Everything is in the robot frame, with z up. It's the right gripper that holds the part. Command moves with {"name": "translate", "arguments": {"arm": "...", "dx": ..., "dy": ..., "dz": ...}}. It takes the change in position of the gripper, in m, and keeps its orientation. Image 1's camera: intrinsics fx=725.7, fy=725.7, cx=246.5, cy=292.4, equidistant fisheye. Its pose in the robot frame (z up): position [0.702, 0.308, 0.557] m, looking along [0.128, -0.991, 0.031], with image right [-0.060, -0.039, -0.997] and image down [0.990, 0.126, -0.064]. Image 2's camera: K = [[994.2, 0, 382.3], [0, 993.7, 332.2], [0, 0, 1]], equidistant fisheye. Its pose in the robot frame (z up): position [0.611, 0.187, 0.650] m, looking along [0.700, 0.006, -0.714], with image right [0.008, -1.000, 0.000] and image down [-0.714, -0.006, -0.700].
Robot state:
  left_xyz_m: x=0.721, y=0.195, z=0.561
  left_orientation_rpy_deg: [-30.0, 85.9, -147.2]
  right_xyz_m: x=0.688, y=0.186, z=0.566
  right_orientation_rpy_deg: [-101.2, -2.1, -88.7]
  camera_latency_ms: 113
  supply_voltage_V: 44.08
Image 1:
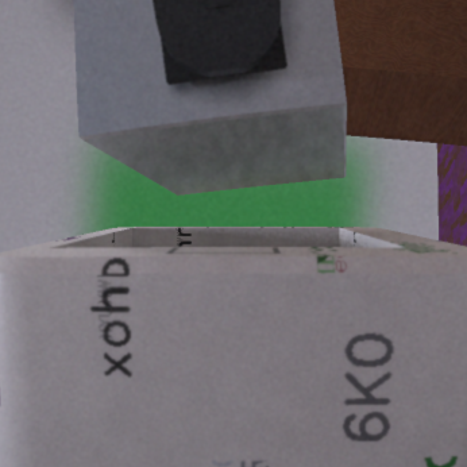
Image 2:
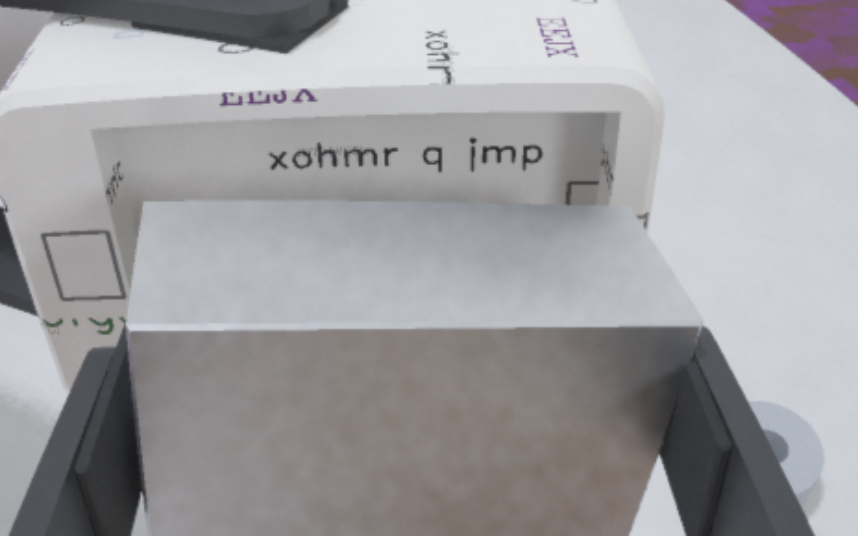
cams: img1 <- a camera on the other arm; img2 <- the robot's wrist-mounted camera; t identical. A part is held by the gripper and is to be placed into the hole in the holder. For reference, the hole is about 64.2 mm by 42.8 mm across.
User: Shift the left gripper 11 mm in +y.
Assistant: {"name": "translate", "arguments": {"arm": "left", "dx": 0.000, "dy": 0.011, "dz": 0.000}}
